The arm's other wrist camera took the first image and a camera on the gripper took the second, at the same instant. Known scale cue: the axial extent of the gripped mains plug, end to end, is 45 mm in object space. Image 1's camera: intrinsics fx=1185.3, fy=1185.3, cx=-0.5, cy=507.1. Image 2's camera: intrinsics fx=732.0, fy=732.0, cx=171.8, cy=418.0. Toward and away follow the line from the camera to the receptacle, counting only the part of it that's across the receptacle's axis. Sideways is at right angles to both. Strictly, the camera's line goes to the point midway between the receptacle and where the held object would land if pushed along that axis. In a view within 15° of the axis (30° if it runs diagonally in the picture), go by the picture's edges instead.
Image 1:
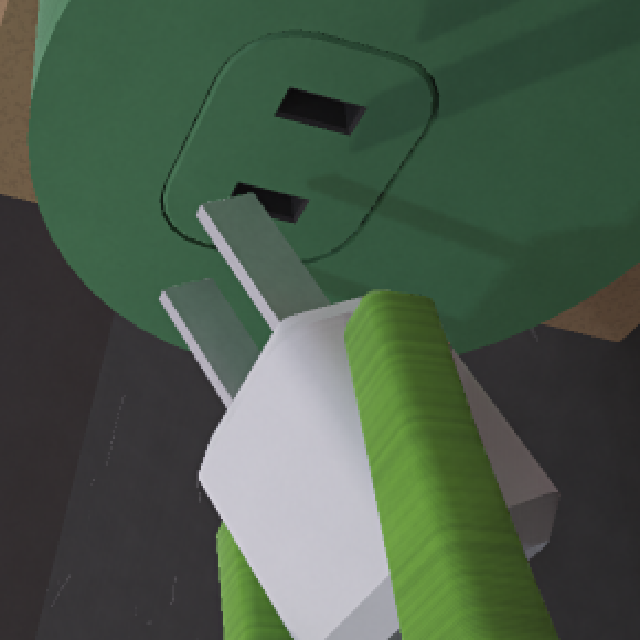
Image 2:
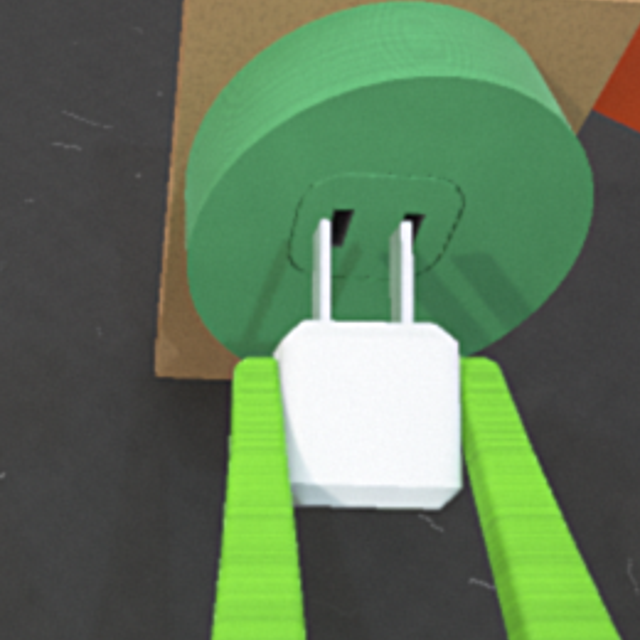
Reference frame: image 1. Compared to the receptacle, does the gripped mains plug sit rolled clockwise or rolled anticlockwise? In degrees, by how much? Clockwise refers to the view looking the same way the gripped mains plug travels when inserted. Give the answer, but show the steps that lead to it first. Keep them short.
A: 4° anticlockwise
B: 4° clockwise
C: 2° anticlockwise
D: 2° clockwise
Across its tip, its midline runs from (177, 251) to (227, 239)
Matched to the receptacle, that would run from (178, 249) to (226, 241)
So it's rolled about 4° anticlockwise
Answer: A

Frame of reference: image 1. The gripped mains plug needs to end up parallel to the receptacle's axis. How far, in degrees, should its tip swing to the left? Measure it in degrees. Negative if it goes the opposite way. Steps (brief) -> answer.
Tip at (202, 245)
30 mm back along its center line: (355, 477)
If it were straight, that would be at (211, 481)
The difference has a component of 144.9 px to the right
At about 11.13 px/mm, that's 144.9 / 11.13 = 13.0 mm
Its back end leans asin(13.0 / 30) = 26° that way, so its tip points to the left
Answer: -26

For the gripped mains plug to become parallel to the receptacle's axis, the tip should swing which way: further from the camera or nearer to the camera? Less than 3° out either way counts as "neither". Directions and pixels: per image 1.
further

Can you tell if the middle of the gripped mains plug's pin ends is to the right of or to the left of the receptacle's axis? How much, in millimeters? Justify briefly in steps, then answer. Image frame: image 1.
Tip at (202, 245), receptacle at (292, 159)
Gap along the axis ≈ 9.4 mm
Pushed straight in, it lands at (200, 184)
Its miss has a component of 93.9 px to the left
Scale that way ≈ 9.57 px/mm
Offset = 93.9 / 9.57 = 9.8 mm
Answer: left, 9.8 mm

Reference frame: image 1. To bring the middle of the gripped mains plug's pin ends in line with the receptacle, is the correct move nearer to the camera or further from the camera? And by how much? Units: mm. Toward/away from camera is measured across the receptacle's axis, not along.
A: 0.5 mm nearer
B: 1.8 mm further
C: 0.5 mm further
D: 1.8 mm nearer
D

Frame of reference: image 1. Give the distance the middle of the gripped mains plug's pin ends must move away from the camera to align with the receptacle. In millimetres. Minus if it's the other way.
-1.8

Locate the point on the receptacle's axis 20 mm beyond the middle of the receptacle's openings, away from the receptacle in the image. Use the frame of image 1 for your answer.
(306, 298)

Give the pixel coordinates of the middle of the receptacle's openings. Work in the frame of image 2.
(373, 230)

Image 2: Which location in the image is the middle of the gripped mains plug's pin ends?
(360, 227)

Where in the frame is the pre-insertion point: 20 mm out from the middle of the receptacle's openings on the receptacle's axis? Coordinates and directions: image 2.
(393, 311)

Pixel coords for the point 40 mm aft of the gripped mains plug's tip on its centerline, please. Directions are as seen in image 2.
(362, 475)

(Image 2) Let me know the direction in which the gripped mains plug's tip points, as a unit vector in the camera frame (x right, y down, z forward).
[0.03, -0.99, 0.13]

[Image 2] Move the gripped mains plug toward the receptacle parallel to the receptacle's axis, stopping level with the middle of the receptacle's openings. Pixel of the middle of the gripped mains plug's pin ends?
(352, 191)

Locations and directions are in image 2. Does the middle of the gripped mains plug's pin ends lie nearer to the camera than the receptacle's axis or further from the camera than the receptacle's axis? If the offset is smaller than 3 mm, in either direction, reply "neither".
nearer

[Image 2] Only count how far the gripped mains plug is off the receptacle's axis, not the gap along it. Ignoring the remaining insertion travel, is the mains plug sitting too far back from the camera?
No.
